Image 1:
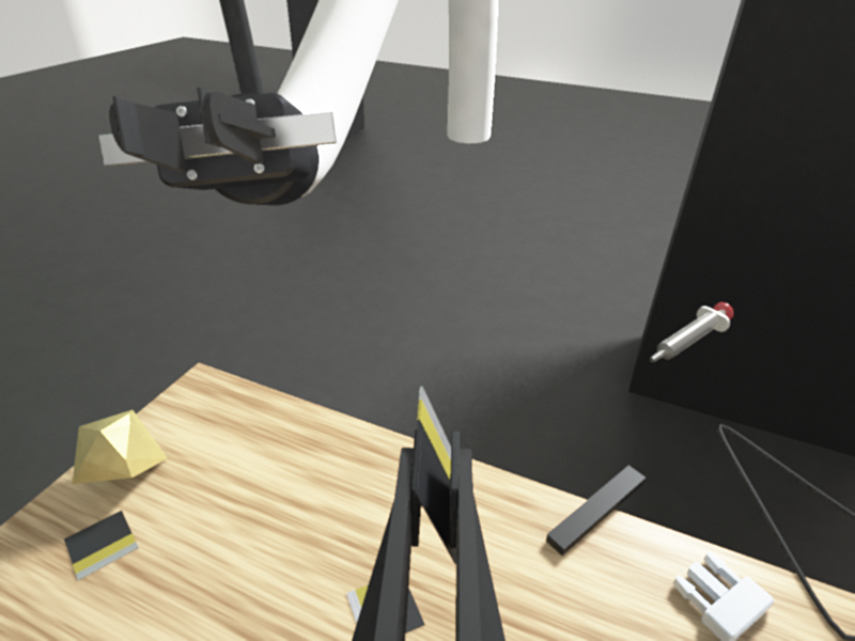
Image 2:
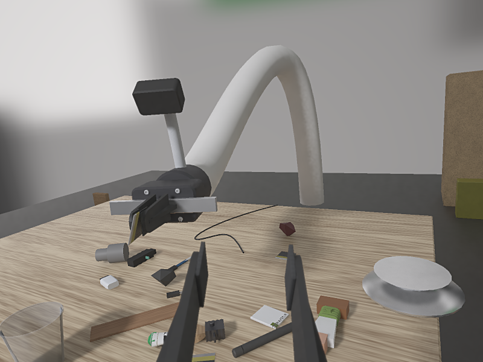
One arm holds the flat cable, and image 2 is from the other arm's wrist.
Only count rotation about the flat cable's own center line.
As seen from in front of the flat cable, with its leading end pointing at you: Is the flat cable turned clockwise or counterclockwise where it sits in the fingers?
Clockwise
